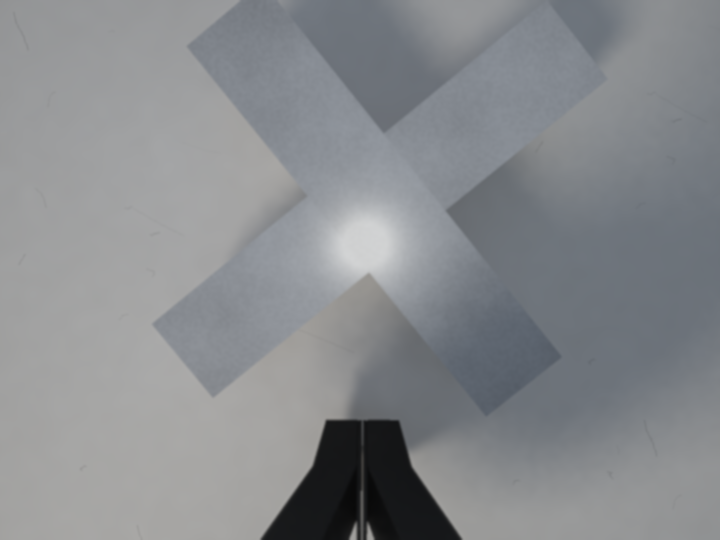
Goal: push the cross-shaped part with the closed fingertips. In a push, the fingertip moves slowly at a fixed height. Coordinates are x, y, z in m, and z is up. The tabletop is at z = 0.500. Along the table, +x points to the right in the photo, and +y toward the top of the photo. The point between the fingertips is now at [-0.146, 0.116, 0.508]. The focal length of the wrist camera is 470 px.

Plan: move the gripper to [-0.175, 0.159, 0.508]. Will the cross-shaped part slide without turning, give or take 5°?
No

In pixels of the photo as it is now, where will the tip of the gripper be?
[256, 287]

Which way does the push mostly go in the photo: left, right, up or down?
up

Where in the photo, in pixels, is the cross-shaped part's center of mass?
[374, 209]
